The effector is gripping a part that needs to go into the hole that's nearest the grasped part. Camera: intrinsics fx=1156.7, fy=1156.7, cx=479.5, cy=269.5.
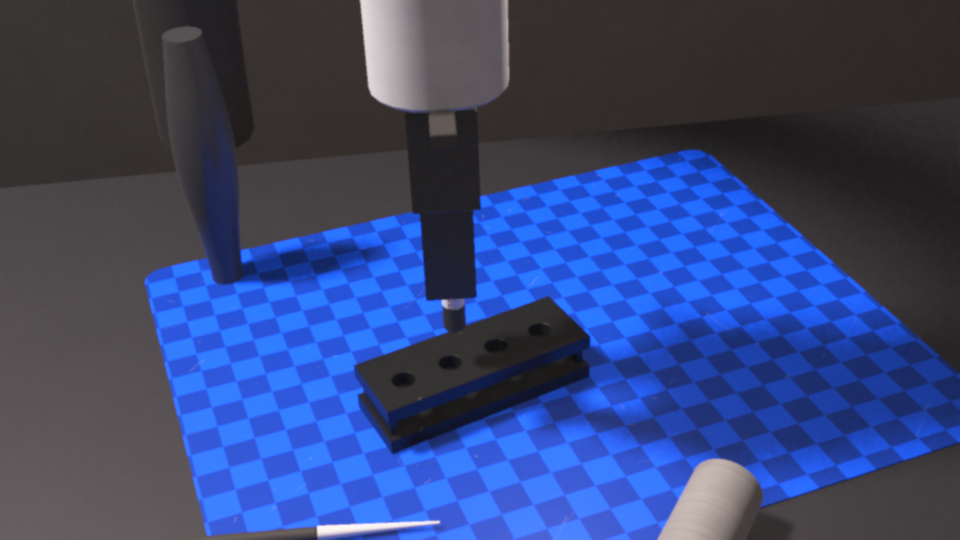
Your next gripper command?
Move the part 2.9 mm left. Then guide it straight in.
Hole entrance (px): [450, 362]
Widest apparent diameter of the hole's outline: 24 px
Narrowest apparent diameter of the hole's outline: 15 px
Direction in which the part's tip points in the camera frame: [0.03, 0.81, 0.59]
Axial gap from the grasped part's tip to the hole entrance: 21.5 mm
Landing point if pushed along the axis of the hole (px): [456, 362]
